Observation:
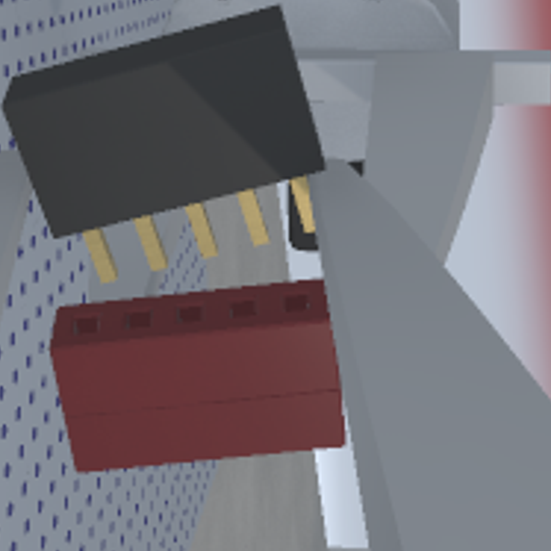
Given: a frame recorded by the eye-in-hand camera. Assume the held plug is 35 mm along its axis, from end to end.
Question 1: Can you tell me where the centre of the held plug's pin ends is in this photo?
x=210, y=252

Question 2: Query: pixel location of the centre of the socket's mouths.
x=190, y=312

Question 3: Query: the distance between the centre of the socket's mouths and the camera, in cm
16.4 cm

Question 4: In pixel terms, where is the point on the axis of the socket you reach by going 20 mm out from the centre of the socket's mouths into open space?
x=172, y=198

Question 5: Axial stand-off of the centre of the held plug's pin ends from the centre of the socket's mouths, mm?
7.3 mm

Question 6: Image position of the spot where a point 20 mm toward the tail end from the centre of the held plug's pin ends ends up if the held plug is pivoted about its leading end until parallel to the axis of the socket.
x=193, y=136

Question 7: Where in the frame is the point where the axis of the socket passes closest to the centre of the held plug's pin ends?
x=183, y=271

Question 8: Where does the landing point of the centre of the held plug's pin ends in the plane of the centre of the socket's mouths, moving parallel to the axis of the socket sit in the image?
x=216, y=292

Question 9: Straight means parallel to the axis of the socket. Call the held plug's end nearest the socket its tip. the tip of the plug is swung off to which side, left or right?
right

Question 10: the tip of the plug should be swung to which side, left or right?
left

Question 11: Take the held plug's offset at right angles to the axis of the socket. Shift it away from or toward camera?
Toward

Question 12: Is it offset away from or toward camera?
Away
